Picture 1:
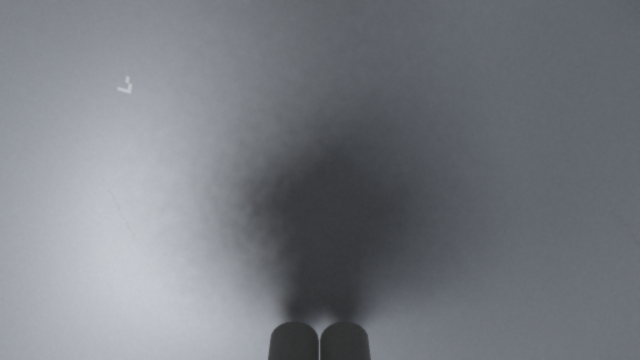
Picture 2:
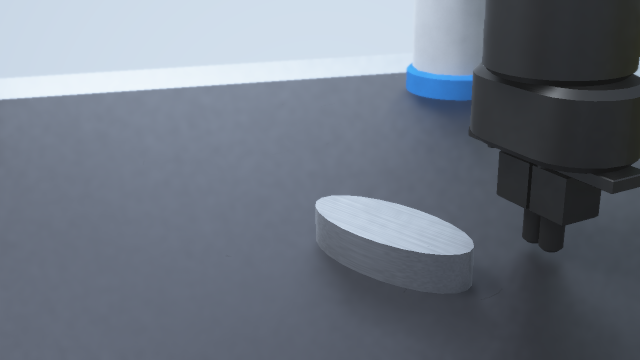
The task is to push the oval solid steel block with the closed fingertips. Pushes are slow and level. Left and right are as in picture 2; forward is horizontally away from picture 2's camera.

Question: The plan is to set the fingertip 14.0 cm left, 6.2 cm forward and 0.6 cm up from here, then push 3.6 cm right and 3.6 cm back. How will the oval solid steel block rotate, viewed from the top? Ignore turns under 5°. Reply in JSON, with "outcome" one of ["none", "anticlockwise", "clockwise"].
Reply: {"outcome": "none"}
